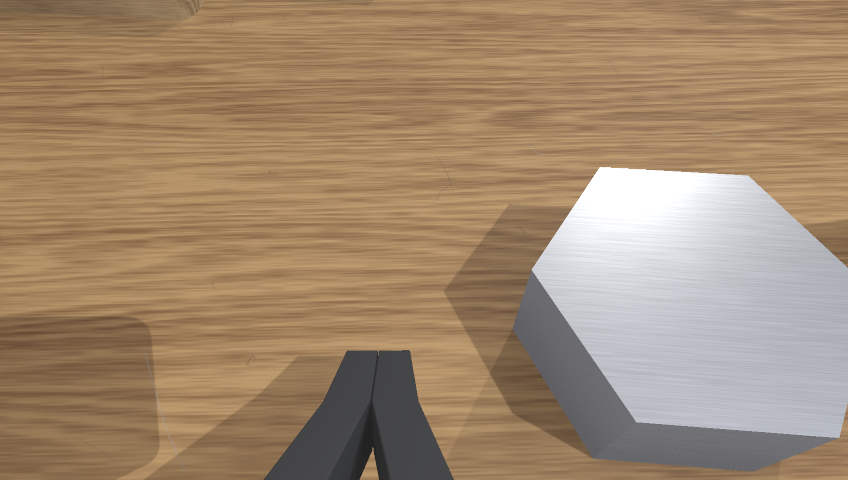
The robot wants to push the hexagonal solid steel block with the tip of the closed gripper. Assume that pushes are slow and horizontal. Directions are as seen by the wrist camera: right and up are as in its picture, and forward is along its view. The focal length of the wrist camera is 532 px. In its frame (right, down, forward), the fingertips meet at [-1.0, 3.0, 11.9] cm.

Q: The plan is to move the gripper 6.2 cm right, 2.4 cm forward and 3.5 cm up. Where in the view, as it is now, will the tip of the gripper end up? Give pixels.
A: [616, 221]

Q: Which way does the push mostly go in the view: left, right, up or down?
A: right

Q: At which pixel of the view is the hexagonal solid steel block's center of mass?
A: [673, 312]

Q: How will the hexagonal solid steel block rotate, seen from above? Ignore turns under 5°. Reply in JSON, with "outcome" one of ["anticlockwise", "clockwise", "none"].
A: {"outcome": "clockwise"}

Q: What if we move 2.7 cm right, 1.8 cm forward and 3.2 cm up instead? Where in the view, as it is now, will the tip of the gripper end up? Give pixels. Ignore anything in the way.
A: [488, 233]

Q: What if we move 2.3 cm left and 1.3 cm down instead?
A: [278, 431]

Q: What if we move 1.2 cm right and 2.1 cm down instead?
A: [432, 467]

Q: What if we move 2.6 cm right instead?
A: [496, 373]

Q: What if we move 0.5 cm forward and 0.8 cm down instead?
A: [380, 404]

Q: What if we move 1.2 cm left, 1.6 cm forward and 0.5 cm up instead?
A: [336, 337]
